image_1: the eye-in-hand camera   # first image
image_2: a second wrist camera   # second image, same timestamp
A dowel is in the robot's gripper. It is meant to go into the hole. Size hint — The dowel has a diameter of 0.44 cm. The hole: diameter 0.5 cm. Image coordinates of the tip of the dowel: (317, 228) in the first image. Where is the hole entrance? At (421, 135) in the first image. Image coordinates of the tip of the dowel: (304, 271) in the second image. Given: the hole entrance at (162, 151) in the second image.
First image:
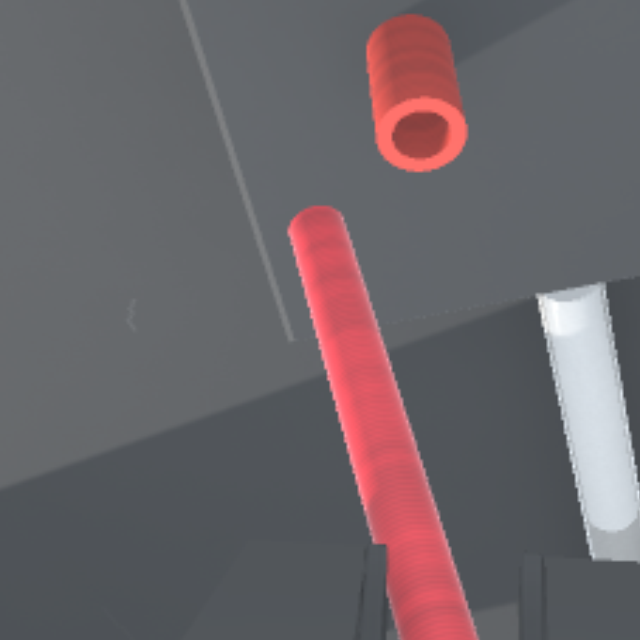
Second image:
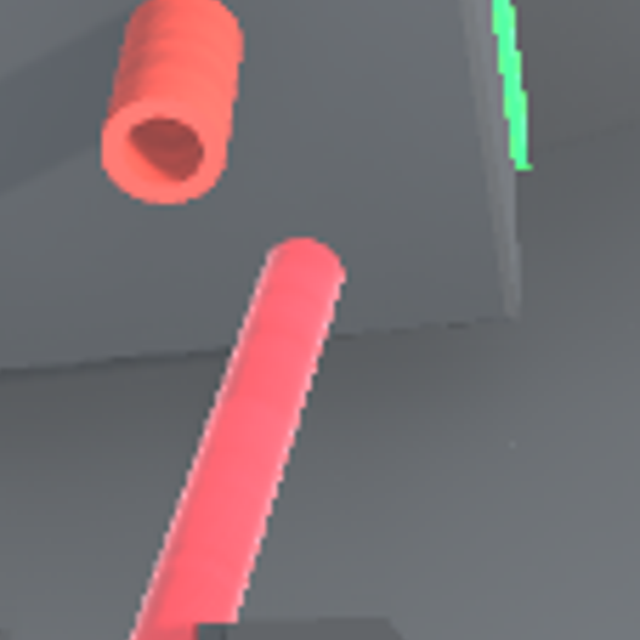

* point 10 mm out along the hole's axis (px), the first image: (433, 209)
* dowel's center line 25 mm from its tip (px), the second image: (202, 572)
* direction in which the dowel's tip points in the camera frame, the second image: [0.29, -0.62, 0.73]
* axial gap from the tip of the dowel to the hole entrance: 12 mm
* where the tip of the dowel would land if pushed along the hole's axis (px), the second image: (314, 157)
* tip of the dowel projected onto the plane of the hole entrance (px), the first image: (311, 139)

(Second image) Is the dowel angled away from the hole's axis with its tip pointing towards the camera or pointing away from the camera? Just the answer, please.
towards

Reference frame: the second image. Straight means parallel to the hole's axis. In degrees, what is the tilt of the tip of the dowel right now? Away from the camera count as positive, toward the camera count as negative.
-2°

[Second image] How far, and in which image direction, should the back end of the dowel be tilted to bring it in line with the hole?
8° to the right

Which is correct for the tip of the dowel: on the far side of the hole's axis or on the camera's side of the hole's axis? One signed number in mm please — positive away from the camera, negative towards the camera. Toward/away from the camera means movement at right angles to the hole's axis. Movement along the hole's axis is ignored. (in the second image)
-1

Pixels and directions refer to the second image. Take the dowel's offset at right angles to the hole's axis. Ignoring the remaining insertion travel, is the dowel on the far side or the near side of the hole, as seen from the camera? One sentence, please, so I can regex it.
It is on the near side.

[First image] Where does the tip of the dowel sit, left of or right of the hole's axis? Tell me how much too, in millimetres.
left, 9 mm

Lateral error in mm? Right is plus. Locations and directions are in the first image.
-9 mm

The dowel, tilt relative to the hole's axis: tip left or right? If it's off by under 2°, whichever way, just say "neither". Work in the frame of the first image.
left

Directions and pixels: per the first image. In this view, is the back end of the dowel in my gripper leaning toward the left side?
No
